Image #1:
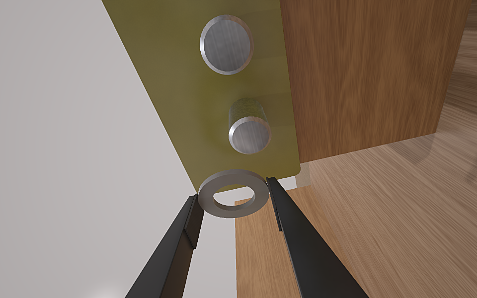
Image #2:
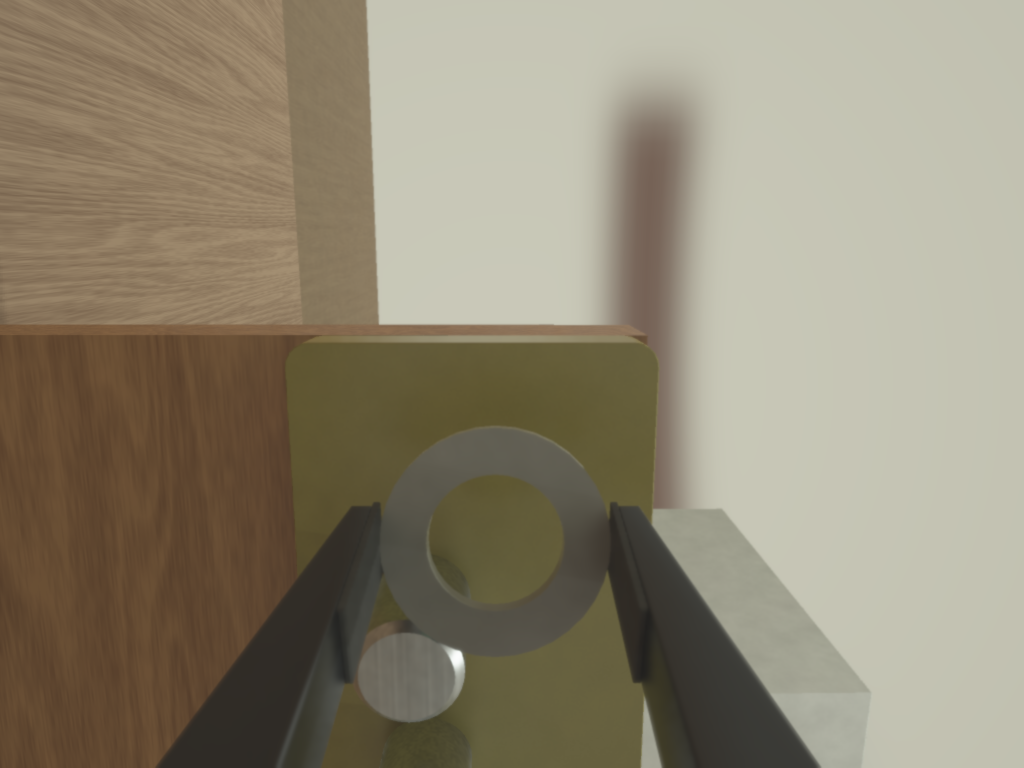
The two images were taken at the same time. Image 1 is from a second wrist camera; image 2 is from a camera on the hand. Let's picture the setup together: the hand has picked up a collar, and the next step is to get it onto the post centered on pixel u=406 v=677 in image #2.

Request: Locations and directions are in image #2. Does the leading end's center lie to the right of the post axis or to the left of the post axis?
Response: right

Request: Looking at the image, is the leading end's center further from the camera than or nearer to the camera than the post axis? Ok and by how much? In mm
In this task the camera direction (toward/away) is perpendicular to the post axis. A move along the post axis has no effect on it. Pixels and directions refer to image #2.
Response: 37.2 mm nearer

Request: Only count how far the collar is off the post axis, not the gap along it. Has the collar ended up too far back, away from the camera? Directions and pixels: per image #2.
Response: No

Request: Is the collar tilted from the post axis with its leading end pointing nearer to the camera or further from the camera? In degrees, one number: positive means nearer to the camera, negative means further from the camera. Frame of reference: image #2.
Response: -9

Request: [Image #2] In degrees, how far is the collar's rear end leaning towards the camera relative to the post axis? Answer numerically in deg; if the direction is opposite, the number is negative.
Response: 9

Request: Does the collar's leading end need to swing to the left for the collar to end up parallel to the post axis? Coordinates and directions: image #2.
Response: yes

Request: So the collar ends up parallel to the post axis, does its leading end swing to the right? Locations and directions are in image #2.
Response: no
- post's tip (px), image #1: (250, 138)
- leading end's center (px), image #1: (233, 193)
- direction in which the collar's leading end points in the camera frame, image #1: [-0.09, -0.64, 0.76]
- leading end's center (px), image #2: (495, 537)
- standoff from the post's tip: 4.9 mm
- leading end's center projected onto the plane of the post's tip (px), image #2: (495, 528)
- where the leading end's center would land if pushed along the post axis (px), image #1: (233, 188)

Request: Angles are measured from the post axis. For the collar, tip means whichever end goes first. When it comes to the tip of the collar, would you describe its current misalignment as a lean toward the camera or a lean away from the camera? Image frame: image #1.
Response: Toward

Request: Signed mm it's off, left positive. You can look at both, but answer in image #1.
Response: 13.5 mm

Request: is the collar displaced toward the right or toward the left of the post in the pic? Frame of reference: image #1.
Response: toward the left
